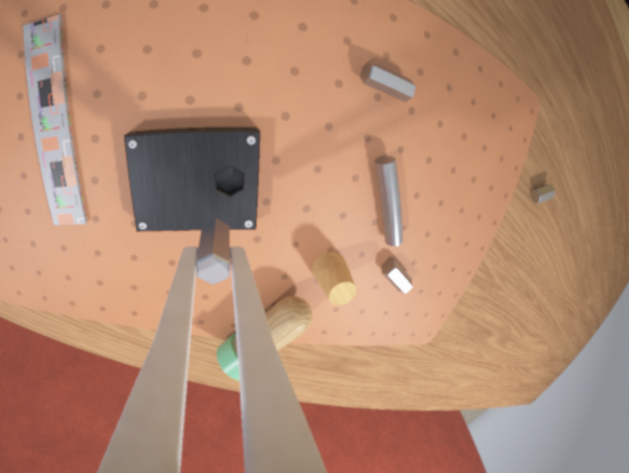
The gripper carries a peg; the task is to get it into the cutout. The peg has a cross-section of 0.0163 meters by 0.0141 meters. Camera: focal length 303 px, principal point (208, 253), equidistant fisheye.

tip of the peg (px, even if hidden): (215, 231)
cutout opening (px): (229, 181)
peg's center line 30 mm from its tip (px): (213, 264)
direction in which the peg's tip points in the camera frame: [0.06, -0.53, 0.84]
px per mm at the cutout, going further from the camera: 1.6
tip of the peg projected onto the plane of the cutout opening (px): (215, 206)
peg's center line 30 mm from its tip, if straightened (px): (216, 264)
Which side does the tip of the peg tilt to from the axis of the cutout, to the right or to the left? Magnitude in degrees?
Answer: right, 2.4°
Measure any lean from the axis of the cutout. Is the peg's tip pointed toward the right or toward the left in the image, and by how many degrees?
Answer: Toward the right, 2.4°
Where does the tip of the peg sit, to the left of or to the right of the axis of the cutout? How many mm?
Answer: left, 9.8 mm
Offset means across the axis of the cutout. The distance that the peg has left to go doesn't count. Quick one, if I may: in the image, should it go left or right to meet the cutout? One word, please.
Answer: right
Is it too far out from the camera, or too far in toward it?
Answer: Too far out from the camera, 15.3 mm.
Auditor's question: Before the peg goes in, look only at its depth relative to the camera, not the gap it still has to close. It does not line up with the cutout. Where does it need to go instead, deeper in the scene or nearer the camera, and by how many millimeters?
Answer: Nearer the camera, 15.3 mm
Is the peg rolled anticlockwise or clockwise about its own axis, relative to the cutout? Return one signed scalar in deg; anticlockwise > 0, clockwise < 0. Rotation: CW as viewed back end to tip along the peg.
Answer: -0.9
